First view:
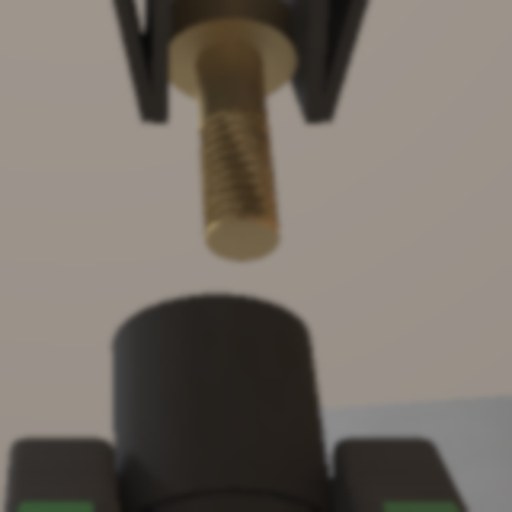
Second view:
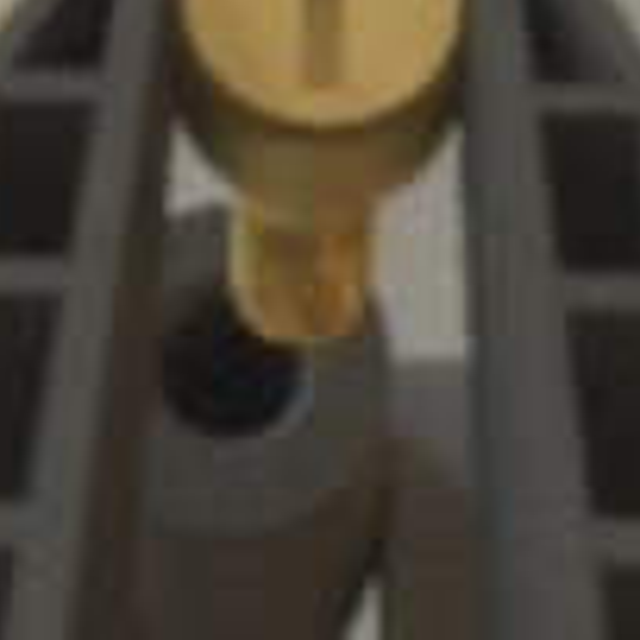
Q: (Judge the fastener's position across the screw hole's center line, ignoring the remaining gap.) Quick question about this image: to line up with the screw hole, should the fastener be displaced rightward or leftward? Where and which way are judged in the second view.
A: It should be displaced leftward.
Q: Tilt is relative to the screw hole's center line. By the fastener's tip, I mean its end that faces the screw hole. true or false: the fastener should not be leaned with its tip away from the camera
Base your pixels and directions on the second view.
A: false
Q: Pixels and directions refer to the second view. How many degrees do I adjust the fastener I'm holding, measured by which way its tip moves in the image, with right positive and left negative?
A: 2°
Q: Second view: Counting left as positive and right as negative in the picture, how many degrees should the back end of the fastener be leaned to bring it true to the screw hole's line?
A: 2°
